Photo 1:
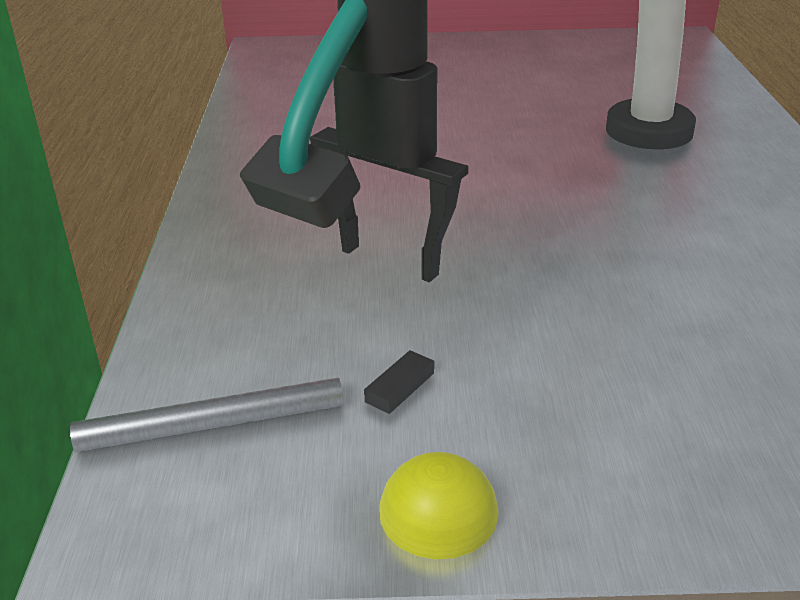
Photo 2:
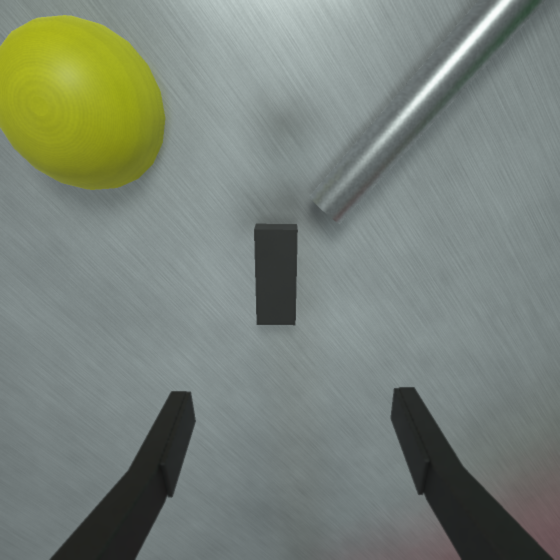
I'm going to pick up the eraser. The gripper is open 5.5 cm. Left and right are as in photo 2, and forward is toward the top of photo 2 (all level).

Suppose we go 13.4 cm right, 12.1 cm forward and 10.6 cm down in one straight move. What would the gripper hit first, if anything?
The steel rod
